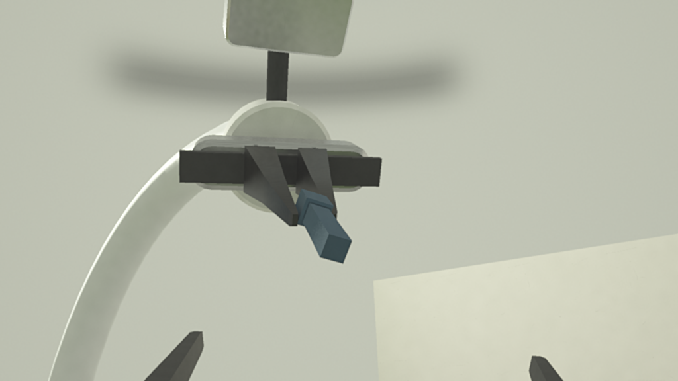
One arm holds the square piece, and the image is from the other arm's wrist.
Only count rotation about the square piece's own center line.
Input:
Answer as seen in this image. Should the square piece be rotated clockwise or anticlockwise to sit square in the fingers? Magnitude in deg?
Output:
Anticlockwise, 17°
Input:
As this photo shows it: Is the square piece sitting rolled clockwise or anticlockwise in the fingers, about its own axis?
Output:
Clockwise
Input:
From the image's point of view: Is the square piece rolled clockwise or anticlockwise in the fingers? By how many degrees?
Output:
Clockwise, 17°
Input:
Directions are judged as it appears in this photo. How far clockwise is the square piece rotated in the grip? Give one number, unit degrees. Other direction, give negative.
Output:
17
